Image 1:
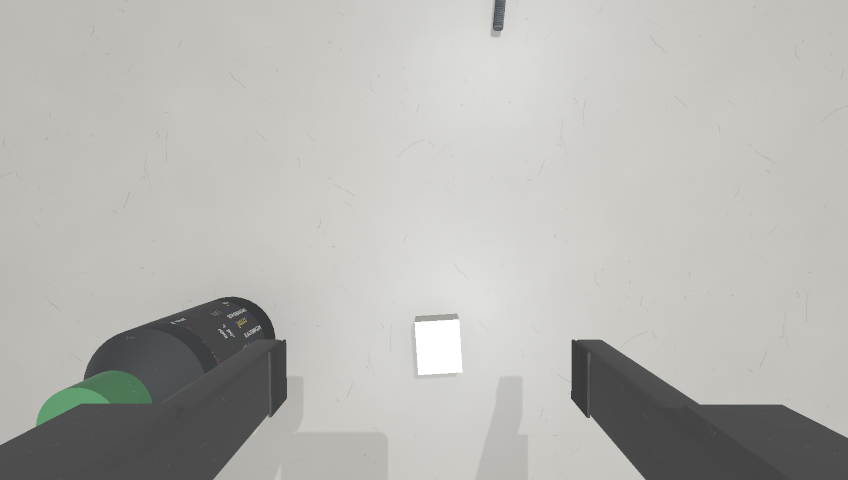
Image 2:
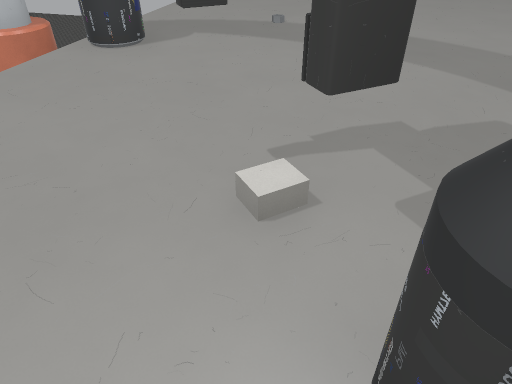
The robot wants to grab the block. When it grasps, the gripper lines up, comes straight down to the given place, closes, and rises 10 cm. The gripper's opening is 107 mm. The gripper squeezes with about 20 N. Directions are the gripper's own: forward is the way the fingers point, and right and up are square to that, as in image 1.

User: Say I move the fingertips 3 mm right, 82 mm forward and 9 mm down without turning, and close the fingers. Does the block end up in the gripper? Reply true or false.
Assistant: true

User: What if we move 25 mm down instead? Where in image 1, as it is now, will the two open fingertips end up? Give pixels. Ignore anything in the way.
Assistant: (287, 433) and (570, 433)

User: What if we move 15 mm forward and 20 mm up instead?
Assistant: (298, 309) and (559, 308)

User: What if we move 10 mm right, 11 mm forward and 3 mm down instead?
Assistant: (319, 366) and (586, 366)

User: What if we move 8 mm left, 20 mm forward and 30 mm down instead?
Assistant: (284, 421) and (535, 422)

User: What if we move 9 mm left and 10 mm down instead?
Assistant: (262, 396) and (545, 396)

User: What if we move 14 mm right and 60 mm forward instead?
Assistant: (353, 329) and (559, 329)

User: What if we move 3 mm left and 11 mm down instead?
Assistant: (278, 396) and (561, 397)

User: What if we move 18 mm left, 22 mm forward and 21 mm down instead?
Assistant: (263, 398) and (512, 399)
